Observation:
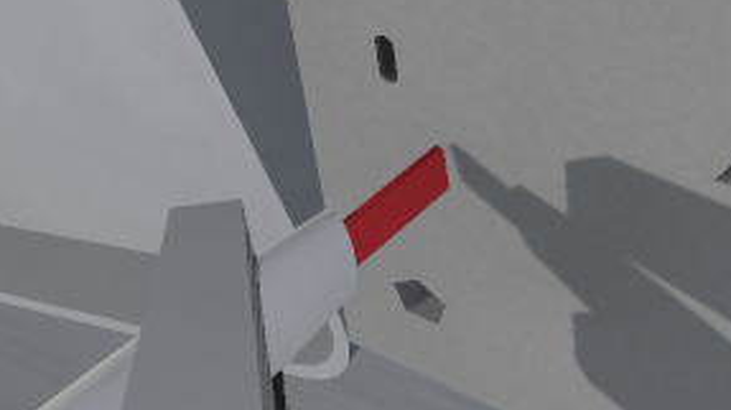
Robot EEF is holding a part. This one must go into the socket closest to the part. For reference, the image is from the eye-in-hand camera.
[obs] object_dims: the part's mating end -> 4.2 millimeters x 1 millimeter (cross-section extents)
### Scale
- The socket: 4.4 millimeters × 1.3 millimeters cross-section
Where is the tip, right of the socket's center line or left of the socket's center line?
right
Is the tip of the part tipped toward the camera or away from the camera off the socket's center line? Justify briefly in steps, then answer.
If it were straight, the part would be seen about 54° from end-on
It's seen about 51° from end-on
Its back end leans 54 - 51 = 3° toward the camera, so its tip points away from the camera
Answer: away
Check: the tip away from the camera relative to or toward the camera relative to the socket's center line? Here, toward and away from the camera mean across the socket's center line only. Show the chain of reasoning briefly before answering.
Tip at [441, 167], socket at [386, 59]
Gap along the axis ≈ 1.5 mm
Pushed straight in, it lands at [450, 155]
Its miss has a component of 34.7 px away from the camera
Scale that way ≈ 7.5 px/mm
Offset = 34.7 / 7.5 = 4.6 mm
Answer: away
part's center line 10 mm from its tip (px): [363, 232]
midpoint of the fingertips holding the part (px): [237, 318]
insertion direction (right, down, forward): [0.58, -0.52, 0.63]
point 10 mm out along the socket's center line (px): [319, 138]
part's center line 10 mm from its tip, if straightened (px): [378, 252]
